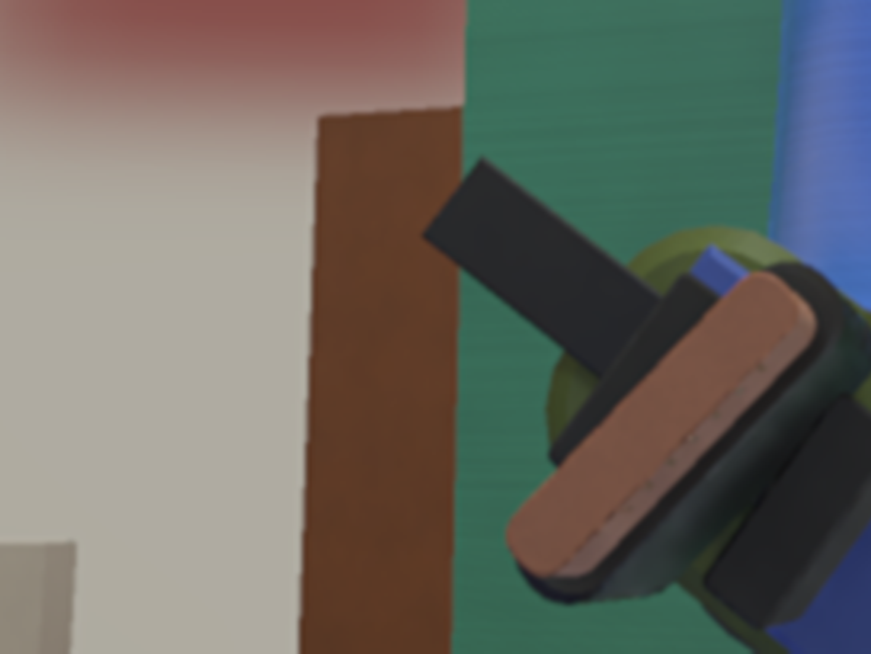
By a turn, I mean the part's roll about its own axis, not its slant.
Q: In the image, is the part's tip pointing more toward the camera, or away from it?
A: Toward
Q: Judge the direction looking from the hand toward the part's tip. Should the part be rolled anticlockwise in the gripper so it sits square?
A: No
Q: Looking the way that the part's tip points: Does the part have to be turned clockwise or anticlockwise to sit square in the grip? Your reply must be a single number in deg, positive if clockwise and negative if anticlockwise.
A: 8
